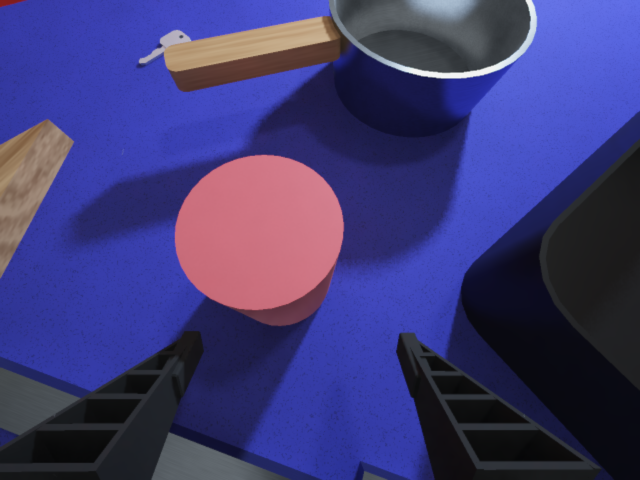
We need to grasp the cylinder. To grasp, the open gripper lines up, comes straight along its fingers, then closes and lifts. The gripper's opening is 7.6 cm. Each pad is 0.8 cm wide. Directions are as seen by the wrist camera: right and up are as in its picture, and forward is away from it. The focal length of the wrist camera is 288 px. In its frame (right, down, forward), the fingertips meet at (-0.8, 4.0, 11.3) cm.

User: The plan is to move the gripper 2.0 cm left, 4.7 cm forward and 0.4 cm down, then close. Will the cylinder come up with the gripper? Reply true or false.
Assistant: false
